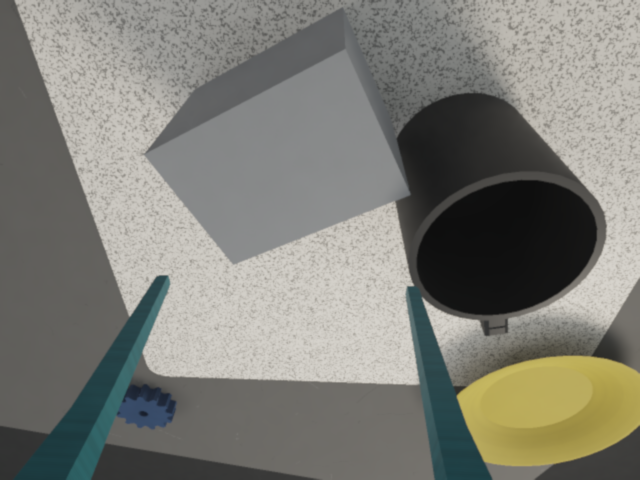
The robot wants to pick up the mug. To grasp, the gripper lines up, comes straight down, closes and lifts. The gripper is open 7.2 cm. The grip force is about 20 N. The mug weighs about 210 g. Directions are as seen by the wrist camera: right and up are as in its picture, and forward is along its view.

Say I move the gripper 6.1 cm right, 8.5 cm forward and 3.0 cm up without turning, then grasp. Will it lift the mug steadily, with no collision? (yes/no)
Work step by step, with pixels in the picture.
Open fingertips: (350, 204) and (495, 210)
Their height above the table: 4.5 cm
Way in: clear.
The fingers overlap it by 4.0 cm from their tips.
Width at the pads: 0.4 cm
Once gripped, the pads press on it head-on.
Weight: about 210 g
Center of mass: (474, 204), 3.9 cm horizontally from the middle of where it's gripped
The pads can hold that.
Answer: yes
